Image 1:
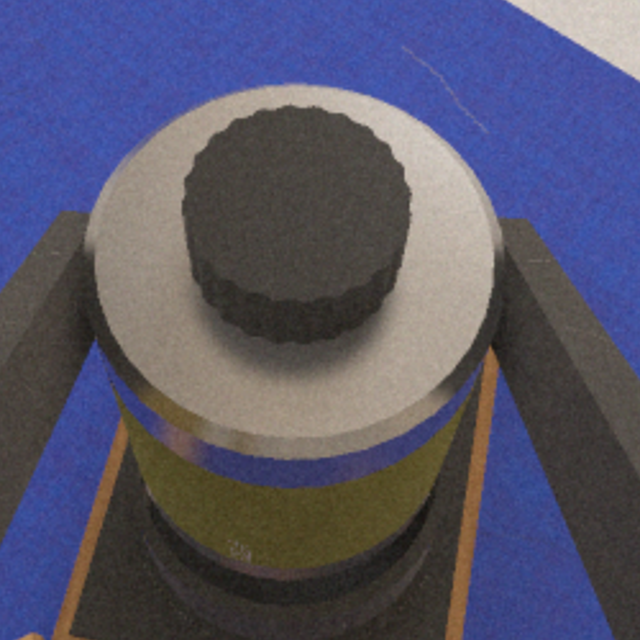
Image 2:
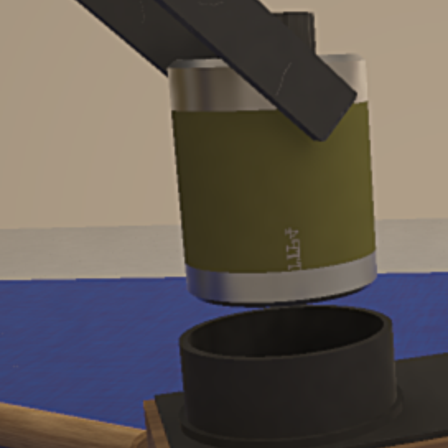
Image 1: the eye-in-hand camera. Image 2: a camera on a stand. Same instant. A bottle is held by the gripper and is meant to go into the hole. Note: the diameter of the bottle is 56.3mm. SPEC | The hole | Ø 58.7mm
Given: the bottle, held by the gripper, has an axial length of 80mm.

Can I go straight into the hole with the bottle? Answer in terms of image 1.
Yes. It's lined up and straight, so push it straight in.
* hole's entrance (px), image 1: (290, 450)
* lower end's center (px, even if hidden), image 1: (290, 425)
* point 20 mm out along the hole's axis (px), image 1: (290, 413)
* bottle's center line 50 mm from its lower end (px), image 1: (293, 306)
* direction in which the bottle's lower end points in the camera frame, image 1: [-0.04, 0.49, 0.87]
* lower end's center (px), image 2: (283, 286)
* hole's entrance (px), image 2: (287, 329)
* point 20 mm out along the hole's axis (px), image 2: (282, 264)
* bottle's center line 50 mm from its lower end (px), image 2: (271, 118)
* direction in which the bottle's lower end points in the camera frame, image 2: [0.04, 0.98, 0.19]
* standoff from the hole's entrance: 13 mm
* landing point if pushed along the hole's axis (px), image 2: (287, 329)
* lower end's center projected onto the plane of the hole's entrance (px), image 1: (289, 449)
